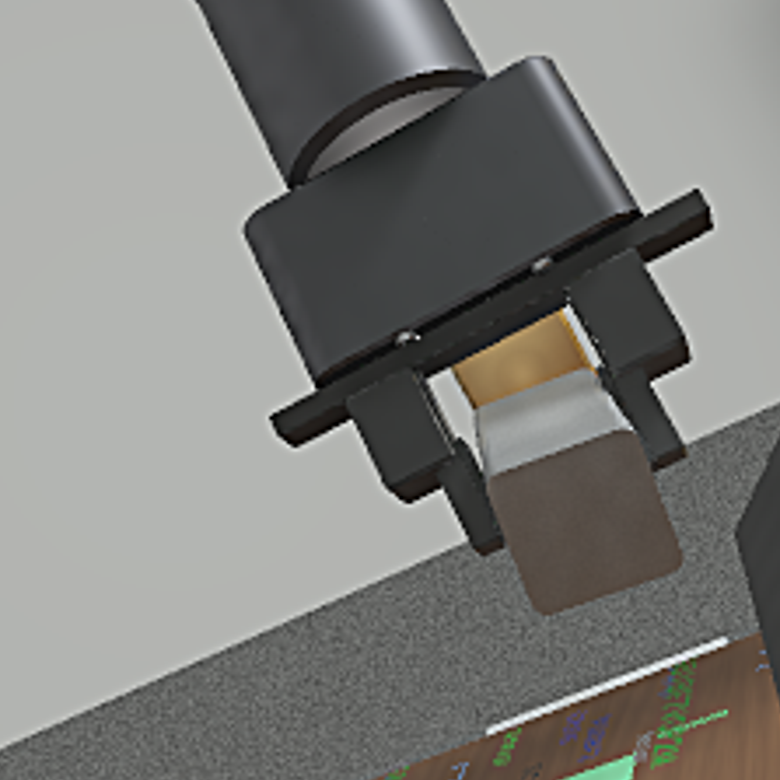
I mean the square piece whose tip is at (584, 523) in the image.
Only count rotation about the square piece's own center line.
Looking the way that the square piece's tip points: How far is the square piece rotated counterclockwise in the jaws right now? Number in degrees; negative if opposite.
7
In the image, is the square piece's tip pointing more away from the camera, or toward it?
toward
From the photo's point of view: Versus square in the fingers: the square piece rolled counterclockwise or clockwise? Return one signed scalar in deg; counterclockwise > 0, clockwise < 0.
-7
